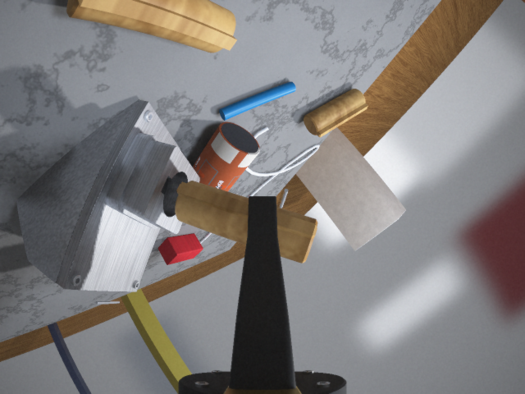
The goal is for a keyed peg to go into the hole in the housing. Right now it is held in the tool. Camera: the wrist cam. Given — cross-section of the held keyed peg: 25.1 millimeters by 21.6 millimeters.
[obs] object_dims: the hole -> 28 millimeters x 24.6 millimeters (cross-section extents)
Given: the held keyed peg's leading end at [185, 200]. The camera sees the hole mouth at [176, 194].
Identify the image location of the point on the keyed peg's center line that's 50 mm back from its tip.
[279, 231]

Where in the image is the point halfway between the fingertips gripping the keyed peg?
[262, 218]

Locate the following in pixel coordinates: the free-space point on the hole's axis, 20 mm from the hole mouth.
[210, 206]

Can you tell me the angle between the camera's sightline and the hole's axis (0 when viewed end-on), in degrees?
63.5°

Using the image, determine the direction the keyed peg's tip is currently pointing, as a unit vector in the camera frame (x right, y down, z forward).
[-0.94, -0.29, 0.16]

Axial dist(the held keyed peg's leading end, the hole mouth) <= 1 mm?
No

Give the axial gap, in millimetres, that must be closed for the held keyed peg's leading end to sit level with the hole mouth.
6.0 mm

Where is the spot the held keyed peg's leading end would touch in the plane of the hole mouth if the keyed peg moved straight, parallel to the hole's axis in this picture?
[175, 196]

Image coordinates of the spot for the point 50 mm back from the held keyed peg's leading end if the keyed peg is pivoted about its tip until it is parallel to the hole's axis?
[279, 232]

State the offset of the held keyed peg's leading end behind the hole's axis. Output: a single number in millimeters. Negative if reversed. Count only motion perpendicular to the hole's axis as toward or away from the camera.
-0.3

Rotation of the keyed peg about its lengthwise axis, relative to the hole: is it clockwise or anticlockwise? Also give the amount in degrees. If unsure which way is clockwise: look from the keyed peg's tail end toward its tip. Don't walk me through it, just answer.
Clockwise, 10.7°

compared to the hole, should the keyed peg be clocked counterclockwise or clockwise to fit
counterclockwise
